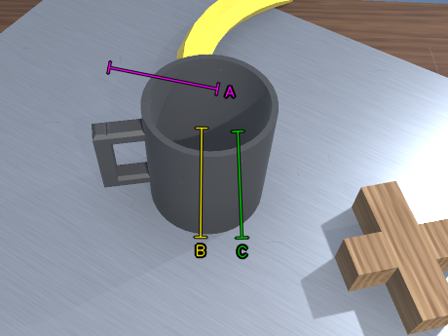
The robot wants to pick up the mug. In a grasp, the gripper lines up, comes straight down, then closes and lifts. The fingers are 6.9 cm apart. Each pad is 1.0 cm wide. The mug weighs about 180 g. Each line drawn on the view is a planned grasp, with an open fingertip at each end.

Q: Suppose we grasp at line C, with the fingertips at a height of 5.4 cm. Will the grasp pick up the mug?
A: Yes.
